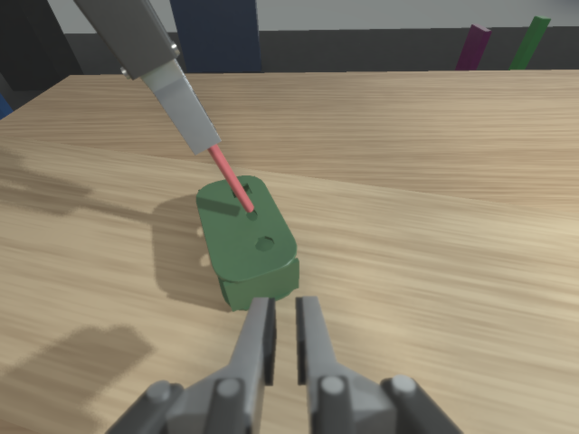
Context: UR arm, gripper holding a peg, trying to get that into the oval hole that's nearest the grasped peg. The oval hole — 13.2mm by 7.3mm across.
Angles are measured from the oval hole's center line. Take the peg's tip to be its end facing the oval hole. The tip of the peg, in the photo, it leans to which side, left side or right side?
right

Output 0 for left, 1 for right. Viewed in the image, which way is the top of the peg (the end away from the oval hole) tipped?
0

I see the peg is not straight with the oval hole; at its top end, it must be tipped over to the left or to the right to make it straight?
It must be tipped to the right.

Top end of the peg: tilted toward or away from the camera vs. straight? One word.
away
